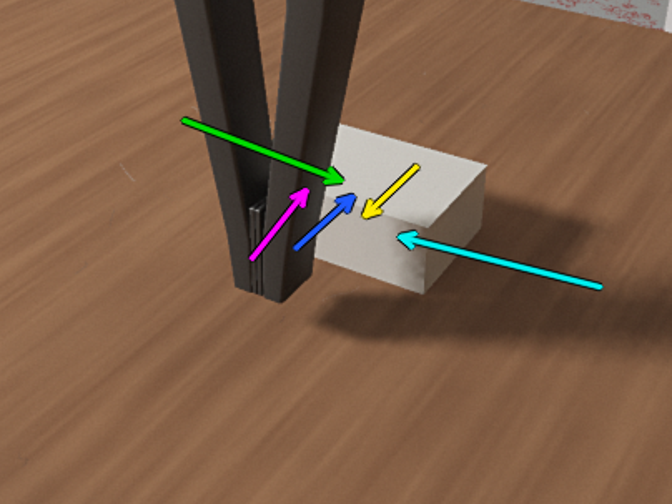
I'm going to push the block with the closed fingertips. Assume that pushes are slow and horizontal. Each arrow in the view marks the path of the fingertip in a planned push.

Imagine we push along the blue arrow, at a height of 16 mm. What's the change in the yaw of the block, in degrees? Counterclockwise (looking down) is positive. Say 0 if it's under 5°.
0
